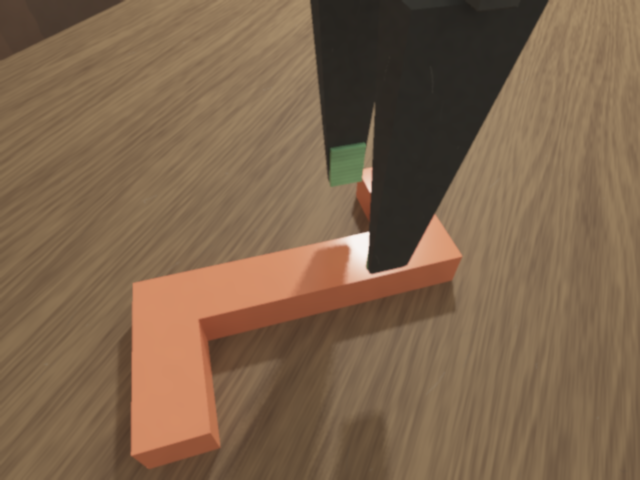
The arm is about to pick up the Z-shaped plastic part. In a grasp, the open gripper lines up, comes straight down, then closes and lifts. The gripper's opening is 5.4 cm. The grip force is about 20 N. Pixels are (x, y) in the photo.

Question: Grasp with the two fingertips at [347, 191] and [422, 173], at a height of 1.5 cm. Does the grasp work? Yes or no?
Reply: Yes
